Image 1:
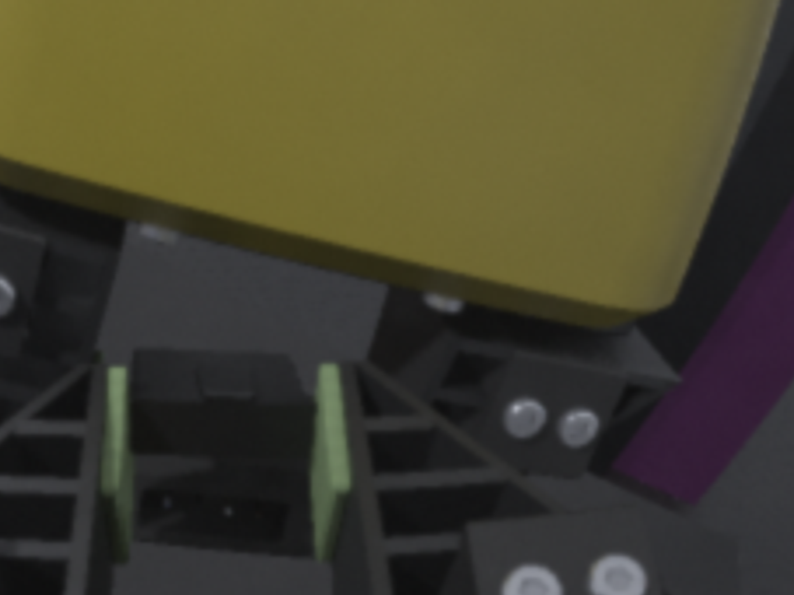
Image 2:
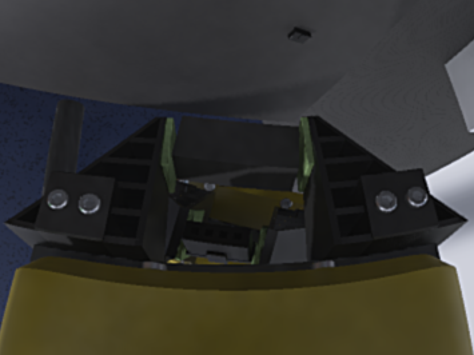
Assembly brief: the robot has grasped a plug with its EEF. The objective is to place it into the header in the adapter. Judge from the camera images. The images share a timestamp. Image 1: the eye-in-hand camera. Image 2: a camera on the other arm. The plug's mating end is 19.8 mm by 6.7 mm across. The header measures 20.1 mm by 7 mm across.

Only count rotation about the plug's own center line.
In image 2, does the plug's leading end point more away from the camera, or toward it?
toward

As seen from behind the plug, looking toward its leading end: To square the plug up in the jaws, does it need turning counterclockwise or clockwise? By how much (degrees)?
6 deg counterclockwise
